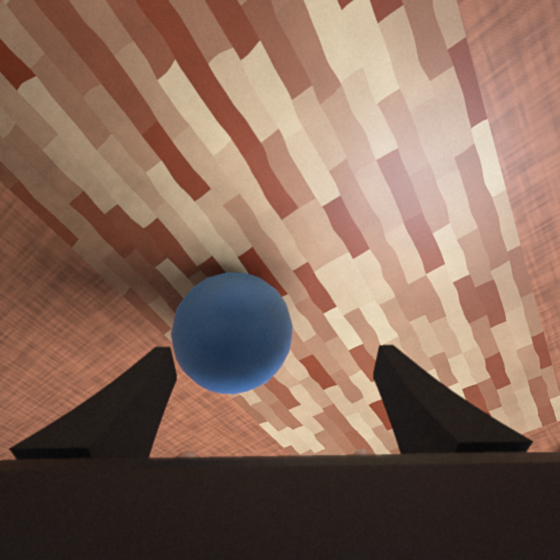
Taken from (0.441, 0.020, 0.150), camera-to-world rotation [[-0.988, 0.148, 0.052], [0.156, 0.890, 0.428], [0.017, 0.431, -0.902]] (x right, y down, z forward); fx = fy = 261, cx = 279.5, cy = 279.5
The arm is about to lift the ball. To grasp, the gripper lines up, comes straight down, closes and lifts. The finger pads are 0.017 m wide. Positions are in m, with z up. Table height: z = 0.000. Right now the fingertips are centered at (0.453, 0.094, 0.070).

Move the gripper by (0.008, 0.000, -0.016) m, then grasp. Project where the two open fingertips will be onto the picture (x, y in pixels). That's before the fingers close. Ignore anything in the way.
(168, 339) and (344, 338)

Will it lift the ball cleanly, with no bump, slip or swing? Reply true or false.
false

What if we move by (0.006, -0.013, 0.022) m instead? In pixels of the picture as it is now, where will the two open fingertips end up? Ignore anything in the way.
(114, 385) and (379, 383)

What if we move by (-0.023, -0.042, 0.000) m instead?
(200, 254) and (446, 254)
